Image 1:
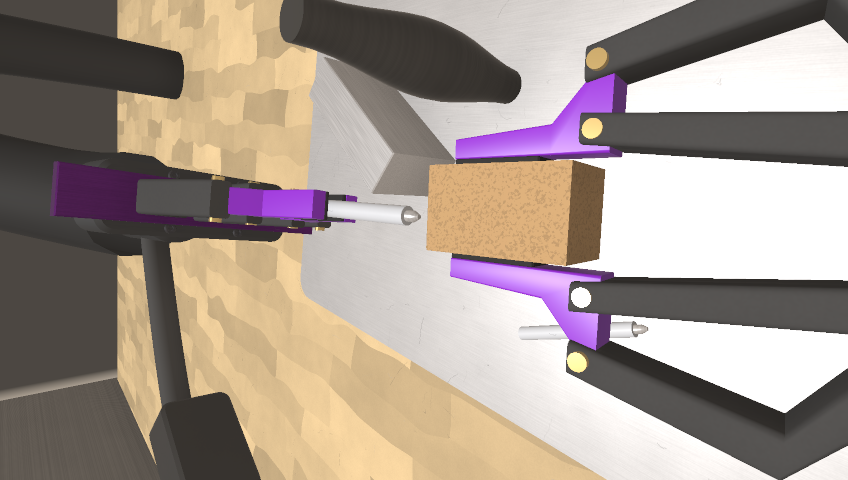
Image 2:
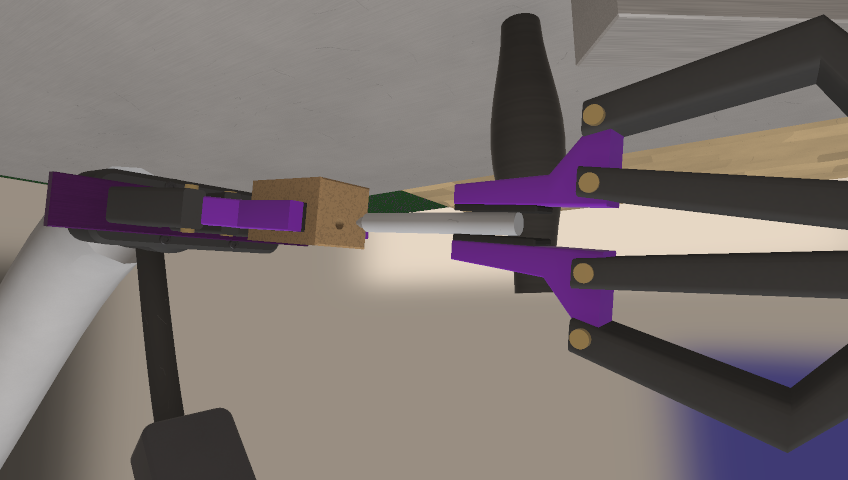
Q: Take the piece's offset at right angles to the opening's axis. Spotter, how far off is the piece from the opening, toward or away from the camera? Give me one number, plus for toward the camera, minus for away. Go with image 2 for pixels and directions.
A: +0.7 mm
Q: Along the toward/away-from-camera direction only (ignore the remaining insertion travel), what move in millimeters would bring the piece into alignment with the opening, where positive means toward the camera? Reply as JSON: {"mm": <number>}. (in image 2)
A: {"mm": -0.7}
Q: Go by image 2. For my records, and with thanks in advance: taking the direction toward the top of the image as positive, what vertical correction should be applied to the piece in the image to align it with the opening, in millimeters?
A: -0.8 mm
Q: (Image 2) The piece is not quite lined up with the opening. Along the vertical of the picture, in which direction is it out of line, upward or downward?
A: Upward
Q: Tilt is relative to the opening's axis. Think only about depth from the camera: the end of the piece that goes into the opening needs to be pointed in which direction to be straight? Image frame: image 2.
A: Away from the camera
